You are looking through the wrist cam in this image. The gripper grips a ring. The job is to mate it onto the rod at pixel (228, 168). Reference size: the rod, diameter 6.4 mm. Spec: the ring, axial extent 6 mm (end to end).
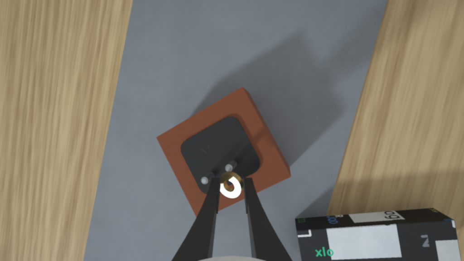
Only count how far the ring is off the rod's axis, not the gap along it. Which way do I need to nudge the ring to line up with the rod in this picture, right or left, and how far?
Left, 4 mm
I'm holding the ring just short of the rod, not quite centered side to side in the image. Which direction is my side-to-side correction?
Leftward.
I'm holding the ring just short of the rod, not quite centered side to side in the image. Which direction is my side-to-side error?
Rightward.
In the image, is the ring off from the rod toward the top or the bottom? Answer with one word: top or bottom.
bottom
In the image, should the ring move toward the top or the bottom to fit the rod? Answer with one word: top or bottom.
top
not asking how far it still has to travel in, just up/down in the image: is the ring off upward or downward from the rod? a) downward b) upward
a
